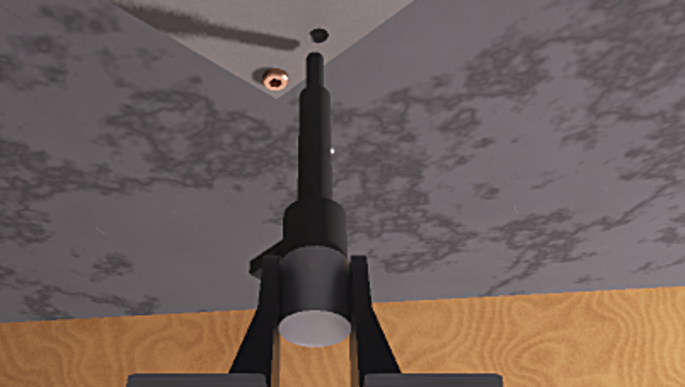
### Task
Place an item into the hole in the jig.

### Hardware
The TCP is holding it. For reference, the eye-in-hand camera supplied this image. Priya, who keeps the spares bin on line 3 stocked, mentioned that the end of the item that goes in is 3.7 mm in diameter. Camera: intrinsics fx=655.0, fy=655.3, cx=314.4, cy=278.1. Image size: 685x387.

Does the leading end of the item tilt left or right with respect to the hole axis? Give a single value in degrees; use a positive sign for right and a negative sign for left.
3
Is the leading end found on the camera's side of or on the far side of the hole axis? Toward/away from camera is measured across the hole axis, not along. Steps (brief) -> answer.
Leading end at (314, 58), hole at (318, 35)
Gap along the axis ≈ 2.9 mm
Pushed straight in, it lands at (314, 47)
Its miss has a component of 11.7 px away from the camera
Scale that way ≈ 3.41 px/mm
Offset = 11.7 / 3.41 = 3.4 mm
So: far side
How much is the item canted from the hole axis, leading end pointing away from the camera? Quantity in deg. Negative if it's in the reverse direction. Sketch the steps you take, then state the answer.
Leading end at (314, 58)
50 mm back along its center line: (314, 245)
If it were straight, that would be at (330, 272)
The difference has a component of 23.3 px towards the camera
At about 2.38 px/mm, that's 23.3 / 2.38 = 9.8 mm
Its tail end leans asin(9.8 / 50) = 11° that way, so its leading end points away from the camera
So: 11
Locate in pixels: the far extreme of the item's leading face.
(315, 65)
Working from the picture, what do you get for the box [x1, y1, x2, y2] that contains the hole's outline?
[308, 28, 328, 43]
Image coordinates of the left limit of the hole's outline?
(308, 36)
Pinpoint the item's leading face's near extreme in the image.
(314, 51)
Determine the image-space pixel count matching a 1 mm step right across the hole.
4.8
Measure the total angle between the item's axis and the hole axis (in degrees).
12
